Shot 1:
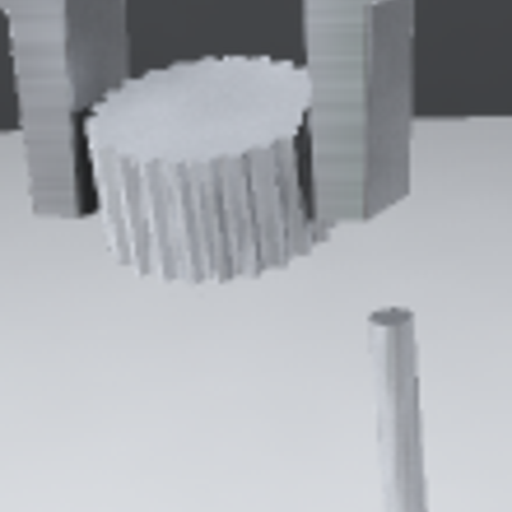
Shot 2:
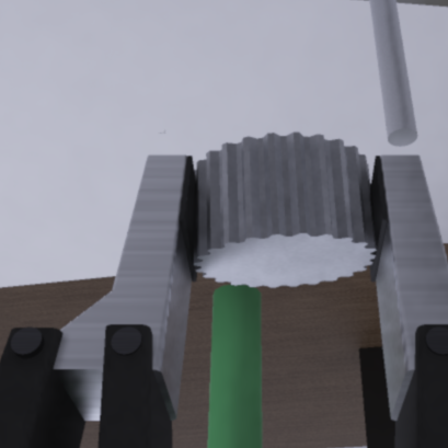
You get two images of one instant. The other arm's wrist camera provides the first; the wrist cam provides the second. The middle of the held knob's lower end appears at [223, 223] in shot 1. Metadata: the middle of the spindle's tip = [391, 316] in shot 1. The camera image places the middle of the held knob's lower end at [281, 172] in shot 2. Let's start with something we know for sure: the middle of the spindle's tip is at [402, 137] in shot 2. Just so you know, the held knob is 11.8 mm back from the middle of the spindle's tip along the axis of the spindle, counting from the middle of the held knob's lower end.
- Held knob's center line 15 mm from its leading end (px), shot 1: [210, 134]
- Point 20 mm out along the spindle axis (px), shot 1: [381, 186]
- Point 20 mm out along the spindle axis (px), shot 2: [413, 215]
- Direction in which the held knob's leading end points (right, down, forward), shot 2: [-0.05, -0.93, 0.37]
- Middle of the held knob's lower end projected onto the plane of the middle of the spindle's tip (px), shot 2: [279, 127]
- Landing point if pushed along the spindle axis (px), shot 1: [230, 296]

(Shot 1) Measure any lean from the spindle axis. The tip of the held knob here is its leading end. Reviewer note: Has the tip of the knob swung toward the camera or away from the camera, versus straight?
The tip has swung 10° away from the camera.

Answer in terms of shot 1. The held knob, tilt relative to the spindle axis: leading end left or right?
Right

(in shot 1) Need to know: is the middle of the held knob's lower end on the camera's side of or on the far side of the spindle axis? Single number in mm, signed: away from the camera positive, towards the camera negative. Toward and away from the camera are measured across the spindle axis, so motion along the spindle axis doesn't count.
14

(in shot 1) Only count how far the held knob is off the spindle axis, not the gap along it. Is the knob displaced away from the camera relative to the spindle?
Yes

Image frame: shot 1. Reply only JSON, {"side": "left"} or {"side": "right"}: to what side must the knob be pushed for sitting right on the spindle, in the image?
{"side": "right"}
